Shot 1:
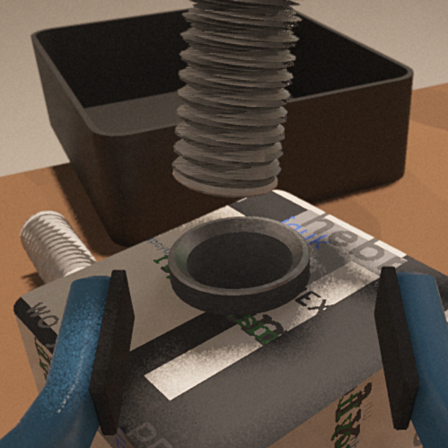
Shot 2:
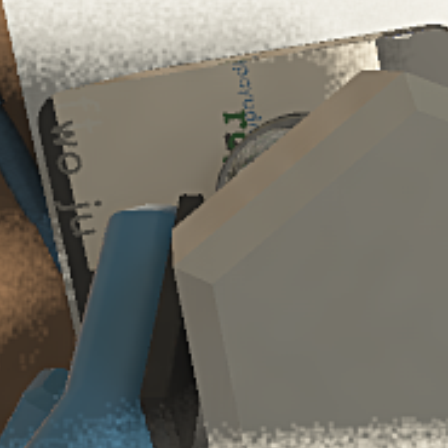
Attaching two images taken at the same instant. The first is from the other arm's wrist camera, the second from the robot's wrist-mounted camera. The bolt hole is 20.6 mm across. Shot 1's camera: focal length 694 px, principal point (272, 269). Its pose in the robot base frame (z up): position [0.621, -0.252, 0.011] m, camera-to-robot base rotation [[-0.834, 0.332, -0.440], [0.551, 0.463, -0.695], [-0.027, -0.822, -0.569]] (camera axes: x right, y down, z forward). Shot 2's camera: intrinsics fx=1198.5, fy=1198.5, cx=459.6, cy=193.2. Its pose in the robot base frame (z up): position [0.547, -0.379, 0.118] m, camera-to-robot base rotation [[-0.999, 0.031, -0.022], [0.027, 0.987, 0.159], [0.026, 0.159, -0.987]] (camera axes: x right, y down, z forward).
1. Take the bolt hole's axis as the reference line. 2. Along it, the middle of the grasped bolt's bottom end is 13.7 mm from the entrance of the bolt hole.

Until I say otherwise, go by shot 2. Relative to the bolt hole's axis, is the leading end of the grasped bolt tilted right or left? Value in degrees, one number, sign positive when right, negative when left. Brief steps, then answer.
Leading end at (293, 196)
50 mm back along its center line: (346, 250)
If it were straight, that would be at (237, 279)
The difference has a component of 108.7 px right
At about 10.2 px/mm, that's 108.7 / 10.2 = 10.7 mm
Its rear end leans asin(10.7 / 50) = 12° that way, so its leading end points left
Final answer: -12
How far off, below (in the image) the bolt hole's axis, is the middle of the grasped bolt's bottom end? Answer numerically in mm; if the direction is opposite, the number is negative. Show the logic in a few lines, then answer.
Leading end at (293, 196), bolt hole at (304, 205)
Gap along the axis ≈ 13.7 mm
Pushed straight in, it lands at (304, 182)
Its miss has a component of 23.6 px up in the image
Scale that way ≈ 6.56 px/mm
Offset = 23.6 / 6.56 = 3.6 mm
Final answer: -3.6
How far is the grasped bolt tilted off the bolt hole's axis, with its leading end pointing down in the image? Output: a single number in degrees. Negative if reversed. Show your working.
Leading end at (293, 196)
50 mm back along its center line: (346, 250)
If it were straight, that would be at (237, 279)
The difference has a component of 25.8 px up in the image
At about 9.95 px/mm, that's 25.8 / 9.95 = 2.6 mm
Its rear end leans asin(2.6 / 50) = 3° that way, so its leading end points down in the image
Final answer: 3
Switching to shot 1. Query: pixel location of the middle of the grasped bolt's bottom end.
(225, 179)
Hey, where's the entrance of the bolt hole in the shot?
(238, 251)
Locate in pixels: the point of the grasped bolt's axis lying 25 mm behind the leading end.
(239, 39)
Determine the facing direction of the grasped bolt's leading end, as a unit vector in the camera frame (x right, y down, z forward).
[-0.13, 0.89, 0.43]
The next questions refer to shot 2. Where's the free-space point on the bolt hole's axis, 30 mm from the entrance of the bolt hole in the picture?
(280, 245)
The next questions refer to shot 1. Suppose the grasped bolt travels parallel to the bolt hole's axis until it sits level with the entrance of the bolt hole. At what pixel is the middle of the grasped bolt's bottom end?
(229, 242)
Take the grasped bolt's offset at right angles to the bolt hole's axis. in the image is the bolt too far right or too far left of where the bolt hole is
too far left
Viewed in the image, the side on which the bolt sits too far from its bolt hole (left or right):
Left
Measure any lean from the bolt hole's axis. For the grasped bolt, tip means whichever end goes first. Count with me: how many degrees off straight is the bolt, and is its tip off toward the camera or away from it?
8 degrees, toward the camera.
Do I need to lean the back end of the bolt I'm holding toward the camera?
Yes.
